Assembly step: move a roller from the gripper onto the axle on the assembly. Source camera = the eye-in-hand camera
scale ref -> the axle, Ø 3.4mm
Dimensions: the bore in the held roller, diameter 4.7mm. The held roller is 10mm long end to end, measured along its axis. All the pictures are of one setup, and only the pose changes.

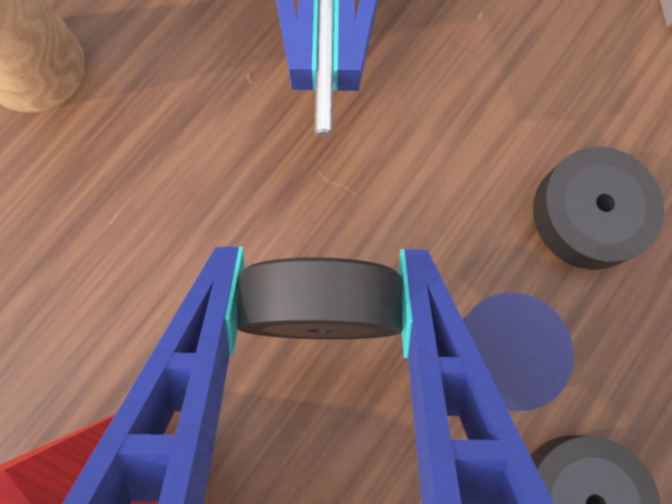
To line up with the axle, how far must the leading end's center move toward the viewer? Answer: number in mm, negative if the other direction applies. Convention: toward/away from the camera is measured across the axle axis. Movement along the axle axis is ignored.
0

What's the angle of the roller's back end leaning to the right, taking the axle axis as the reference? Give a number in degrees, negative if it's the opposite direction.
0

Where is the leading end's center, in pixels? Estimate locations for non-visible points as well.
(320, 274)

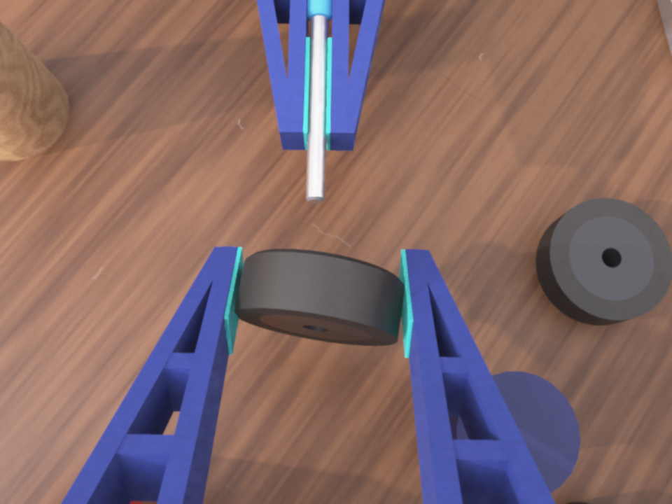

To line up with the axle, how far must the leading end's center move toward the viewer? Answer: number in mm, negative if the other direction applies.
4

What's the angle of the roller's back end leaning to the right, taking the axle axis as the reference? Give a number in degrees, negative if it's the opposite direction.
-8

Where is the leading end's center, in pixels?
(325, 272)

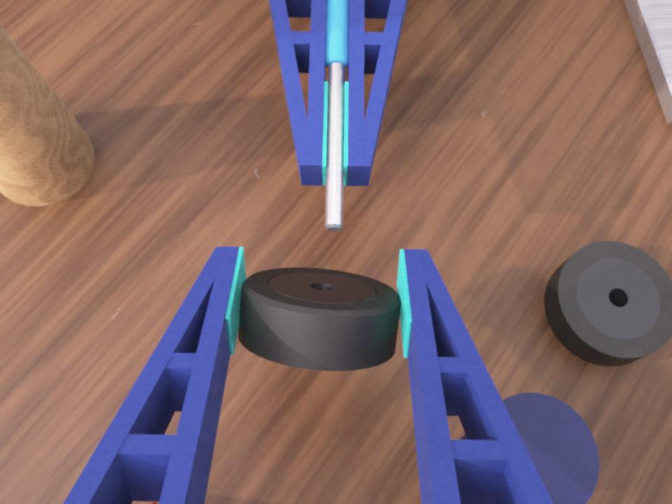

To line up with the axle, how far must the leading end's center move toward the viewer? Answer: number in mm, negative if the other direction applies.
0

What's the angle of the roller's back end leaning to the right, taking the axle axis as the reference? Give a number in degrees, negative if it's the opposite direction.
-5

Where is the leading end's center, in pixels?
(322, 286)

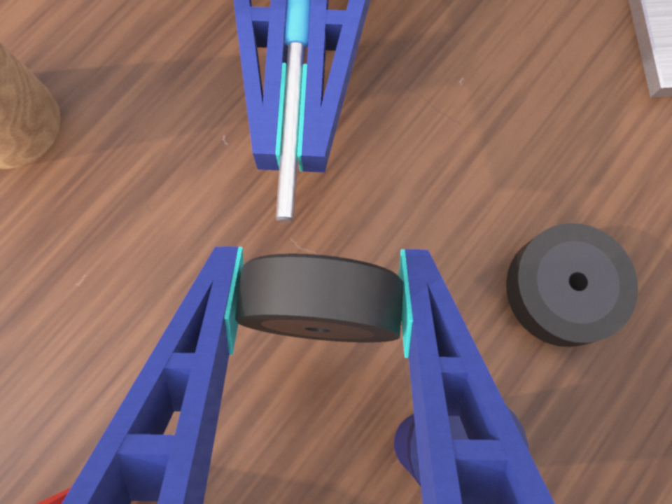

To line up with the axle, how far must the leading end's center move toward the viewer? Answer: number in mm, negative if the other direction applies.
-3

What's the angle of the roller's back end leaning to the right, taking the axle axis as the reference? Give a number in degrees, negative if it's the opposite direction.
-3

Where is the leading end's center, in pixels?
(323, 273)

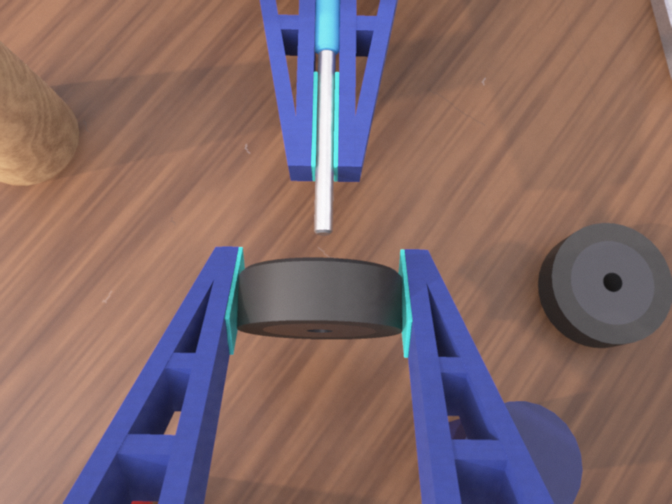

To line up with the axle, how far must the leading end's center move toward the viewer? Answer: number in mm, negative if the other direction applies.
0

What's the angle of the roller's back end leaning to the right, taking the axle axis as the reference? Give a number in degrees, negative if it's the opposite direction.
0

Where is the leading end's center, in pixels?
(320, 274)

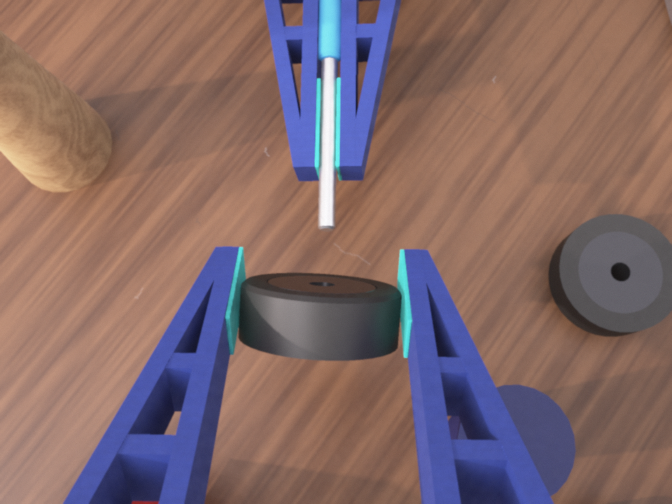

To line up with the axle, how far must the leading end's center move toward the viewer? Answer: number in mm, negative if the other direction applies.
-7

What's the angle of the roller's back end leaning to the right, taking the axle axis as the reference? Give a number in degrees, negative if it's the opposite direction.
-2

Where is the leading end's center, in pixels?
(321, 284)

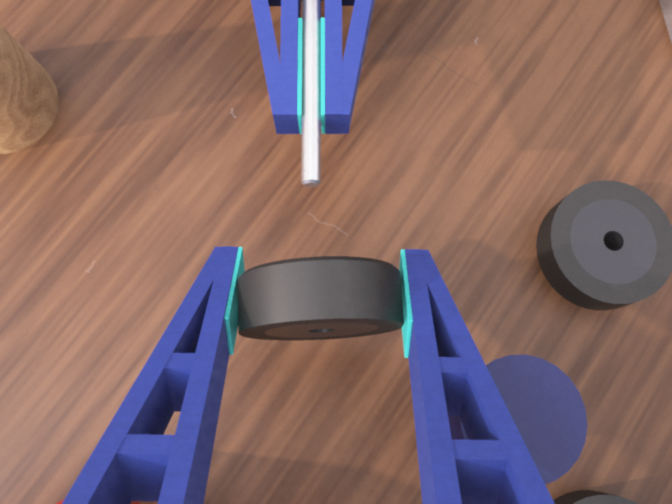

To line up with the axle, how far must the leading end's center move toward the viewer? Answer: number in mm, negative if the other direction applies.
7

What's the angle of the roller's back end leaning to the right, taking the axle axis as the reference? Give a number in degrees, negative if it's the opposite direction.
3

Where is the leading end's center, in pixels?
(319, 274)

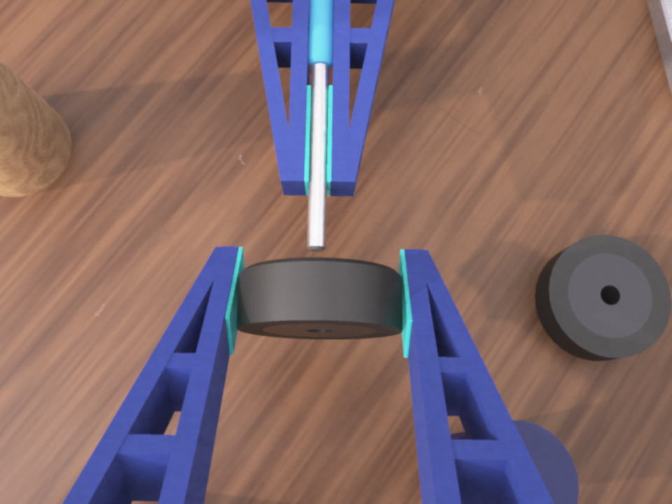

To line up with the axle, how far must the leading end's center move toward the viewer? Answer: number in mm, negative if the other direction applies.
1

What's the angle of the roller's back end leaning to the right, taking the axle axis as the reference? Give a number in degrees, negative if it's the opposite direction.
0

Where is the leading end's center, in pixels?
(320, 274)
